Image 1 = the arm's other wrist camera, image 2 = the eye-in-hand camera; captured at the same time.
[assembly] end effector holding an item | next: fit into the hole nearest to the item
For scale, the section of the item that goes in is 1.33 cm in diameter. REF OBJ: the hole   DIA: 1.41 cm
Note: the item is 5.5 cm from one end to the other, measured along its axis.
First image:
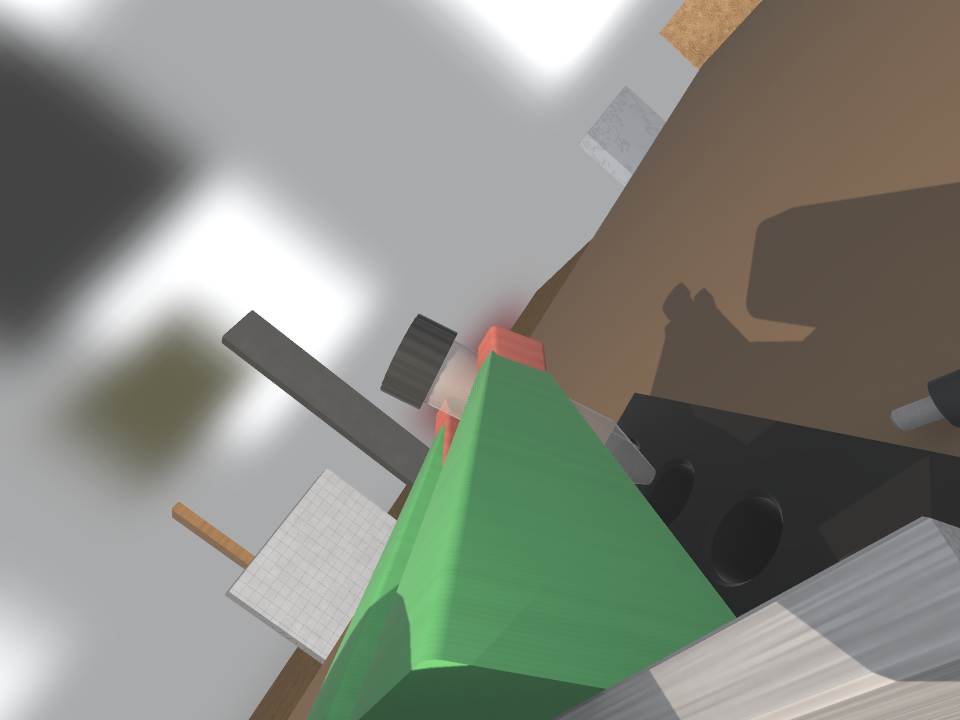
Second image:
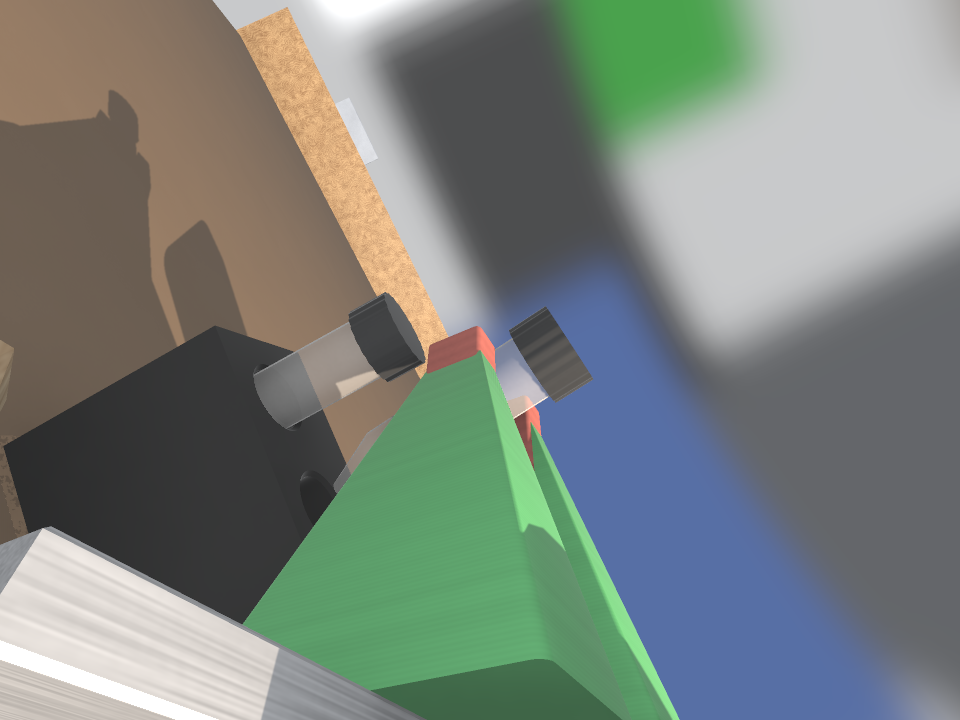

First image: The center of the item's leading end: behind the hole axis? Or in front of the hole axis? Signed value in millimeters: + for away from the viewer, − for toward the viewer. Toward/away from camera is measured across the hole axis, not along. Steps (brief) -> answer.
The first image: tip at [650, 476], hole at [665, 493]
The second image: tip at [338, 490], hole at [324, 506]
Let g be the gap along the axis, d the offset away from the first image's camera, and s the offset downward in the first image
s ≈ -1.4 mm
In the first image it looks 3.9 mm out along the axis: 0.87 g + 0.48 d = 3.9
In the second image it looks -1.5 mm across the axis (down is positive): -0.99 d - 0.13 s = -1.5
Solving: g = 3.5 mm, d = 1.7 mm
Answer: 1.7
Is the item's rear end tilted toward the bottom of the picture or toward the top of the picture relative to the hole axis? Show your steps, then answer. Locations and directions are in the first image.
Tip at [650, 476]
50 mm back along its center line: [424, 363]
If it were straight, that would be at [433, 347]
The difference has a component of 19.2 px toward the bottom of the picture
At about 5.25 px/mm, that's 19.2 / 5.25 = 3.7 mm
Its rear end leans asin(3.7 / 50) = 4° that way, so its tip points toward the top of the picture
Answer: down
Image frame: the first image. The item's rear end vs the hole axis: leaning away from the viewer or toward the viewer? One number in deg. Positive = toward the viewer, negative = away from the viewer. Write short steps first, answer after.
If it were straight, the item would be seen about 63° from end-on
It's seen about 67° from end-on
Its rear end leans 67 - 63 = 4° away from the viewer, so its tip points toward the viewer
Answer: -4
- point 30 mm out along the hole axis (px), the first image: [537, 417]
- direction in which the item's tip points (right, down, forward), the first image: [0.89, 0.45, 0.05]
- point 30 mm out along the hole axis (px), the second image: [454, 437]
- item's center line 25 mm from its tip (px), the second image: [439, 425]
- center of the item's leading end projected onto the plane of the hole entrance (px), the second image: [324, 497]
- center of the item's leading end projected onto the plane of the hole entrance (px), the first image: [665, 485]
